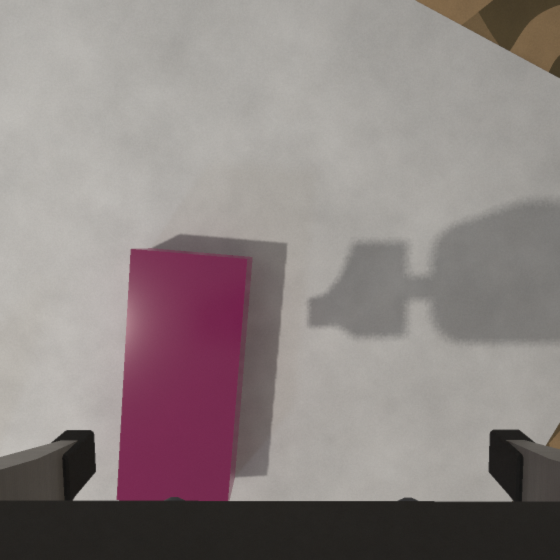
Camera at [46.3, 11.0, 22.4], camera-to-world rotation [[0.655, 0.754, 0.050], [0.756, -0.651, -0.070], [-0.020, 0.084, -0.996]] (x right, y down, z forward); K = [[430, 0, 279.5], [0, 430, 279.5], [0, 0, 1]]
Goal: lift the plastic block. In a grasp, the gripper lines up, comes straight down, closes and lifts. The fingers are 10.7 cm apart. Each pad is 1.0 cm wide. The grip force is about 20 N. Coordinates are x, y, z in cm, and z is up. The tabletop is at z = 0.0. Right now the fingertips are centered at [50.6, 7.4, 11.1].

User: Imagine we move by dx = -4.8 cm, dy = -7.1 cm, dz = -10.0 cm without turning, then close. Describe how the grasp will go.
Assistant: A finger hits the plastic block on the way in.

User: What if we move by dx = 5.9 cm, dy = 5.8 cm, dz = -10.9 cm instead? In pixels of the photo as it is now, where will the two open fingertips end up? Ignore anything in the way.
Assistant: [344, 364] and [550, 363]

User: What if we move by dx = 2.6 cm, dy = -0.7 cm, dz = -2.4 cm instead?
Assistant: [166, 486] and [488, 487]
